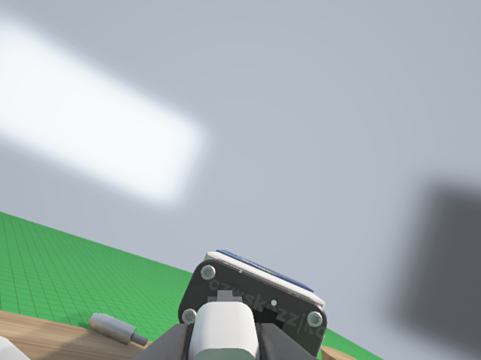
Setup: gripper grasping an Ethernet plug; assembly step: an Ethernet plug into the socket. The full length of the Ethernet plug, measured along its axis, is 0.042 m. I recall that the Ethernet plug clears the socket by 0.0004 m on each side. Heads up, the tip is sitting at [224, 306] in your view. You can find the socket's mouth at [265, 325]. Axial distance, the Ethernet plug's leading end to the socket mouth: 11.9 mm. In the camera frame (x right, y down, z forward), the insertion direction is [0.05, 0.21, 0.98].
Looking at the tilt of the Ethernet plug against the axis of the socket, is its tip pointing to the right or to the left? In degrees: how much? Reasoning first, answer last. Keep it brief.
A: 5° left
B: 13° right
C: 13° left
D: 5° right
Tip at [224, 306]
30 mm back along its center line: [224, 348]
If it were straight, that would be at [213, 323]
The difference has a component of 10.6 px to the right
At about 3.86 px/mm, that's 10.6 / 3.86 = 2.7 mm
Its tail end leans asin(2.7 / 30) = 5° that way, so its tip points to the left
Final answer: A

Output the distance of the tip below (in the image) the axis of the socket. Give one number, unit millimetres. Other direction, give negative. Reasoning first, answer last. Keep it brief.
Tip at [224, 306], socket at [265, 325]
Gap along the axis ≈ 11.9 mm
Pushed straight in, it lands at [227, 301]
Its miss has a component of 23.7 px toward the top of the picture
Scale that way ≈ 2.81 px/mm
Offset = 23.7 / 2.81 = 8.4 mm
Final answer: -8.4

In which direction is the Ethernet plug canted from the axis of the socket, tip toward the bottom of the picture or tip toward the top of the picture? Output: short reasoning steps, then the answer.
Tip at [224, 306]
30 mm back along its center line: [224, 348]
If it were straight, that would be at [213, 323]
The difference has a component of 25.2 px toward the bottom of the picture
At about 4.15 px/mm, that's 25.2 / 4.15 = 6.1 mm
Its tail end leans asin(6.1 / 30) = 12° that way, so its tip points toward the top of the picture
Final answer: up

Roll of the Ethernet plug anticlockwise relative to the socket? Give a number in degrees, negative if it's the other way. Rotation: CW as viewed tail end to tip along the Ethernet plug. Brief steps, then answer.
Across its tip, its midline runs from [207, 306] to [241, 305]
Matched to the socket, that would run from [209, 299] to [240, 312]
So it's rolled about 22° anticlockwise
Final answer: 22

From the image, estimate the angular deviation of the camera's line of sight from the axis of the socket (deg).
11°

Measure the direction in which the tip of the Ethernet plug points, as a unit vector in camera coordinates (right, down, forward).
[-0.04, 0.01, 1.00]

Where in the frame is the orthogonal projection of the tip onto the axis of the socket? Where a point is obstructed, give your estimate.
[266, 332]
